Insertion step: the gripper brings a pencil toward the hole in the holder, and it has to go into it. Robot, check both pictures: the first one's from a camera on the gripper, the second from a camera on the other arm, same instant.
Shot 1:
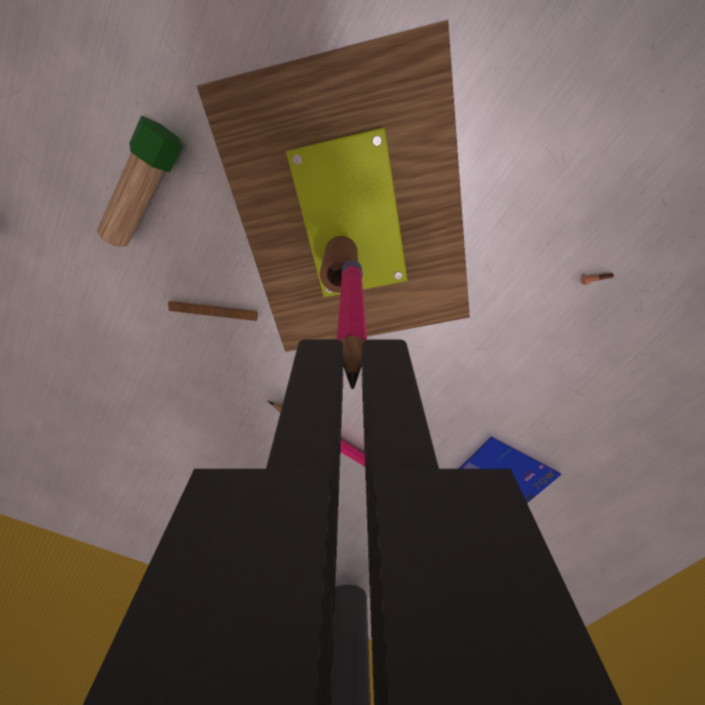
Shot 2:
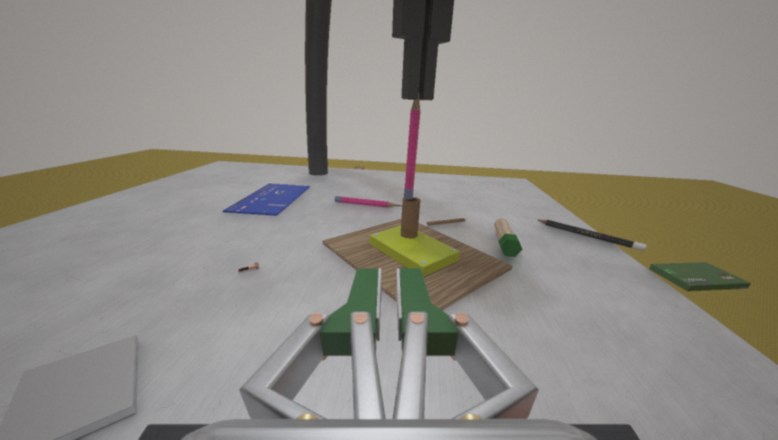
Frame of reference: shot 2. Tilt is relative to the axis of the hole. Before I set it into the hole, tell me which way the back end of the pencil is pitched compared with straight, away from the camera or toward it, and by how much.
Toward the camera by 1.8°

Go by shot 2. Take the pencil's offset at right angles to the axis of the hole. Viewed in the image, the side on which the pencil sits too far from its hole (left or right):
Left

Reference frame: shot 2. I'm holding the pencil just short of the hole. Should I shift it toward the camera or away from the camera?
I should shift it away from the camera.

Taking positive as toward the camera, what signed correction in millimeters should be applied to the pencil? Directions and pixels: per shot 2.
-7 mm

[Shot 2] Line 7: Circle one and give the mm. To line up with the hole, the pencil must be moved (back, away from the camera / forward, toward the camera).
Back, away from the camera, 7 mm
